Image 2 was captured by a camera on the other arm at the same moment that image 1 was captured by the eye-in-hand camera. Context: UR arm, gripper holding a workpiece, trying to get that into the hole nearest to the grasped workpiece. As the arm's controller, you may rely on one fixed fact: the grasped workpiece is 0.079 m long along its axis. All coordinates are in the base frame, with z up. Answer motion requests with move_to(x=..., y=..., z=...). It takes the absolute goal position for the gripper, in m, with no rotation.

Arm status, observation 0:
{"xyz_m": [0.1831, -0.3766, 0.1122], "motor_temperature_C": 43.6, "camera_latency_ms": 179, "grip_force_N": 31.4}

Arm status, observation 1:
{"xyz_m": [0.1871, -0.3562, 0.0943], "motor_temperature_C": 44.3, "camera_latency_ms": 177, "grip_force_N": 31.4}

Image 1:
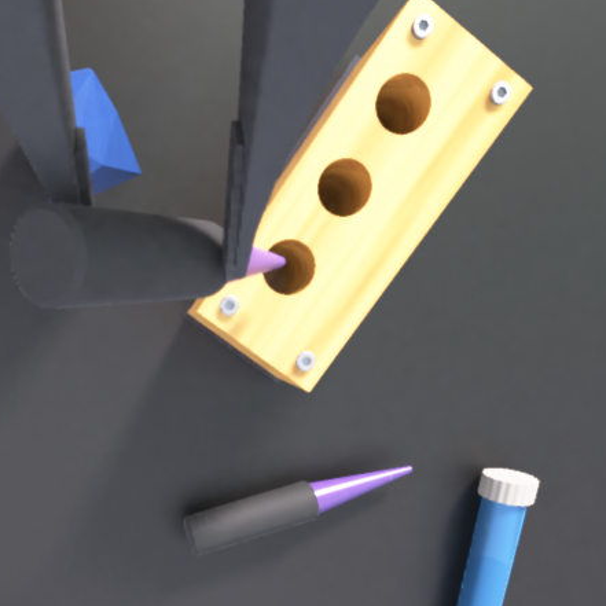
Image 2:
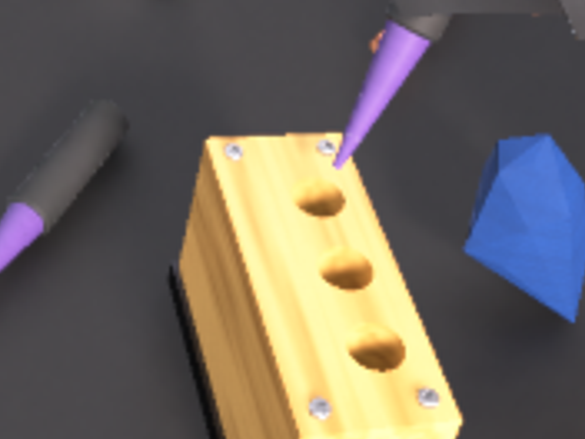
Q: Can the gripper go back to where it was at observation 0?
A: move_to(x=0.1831, y=-0.3766, z=0.1122)
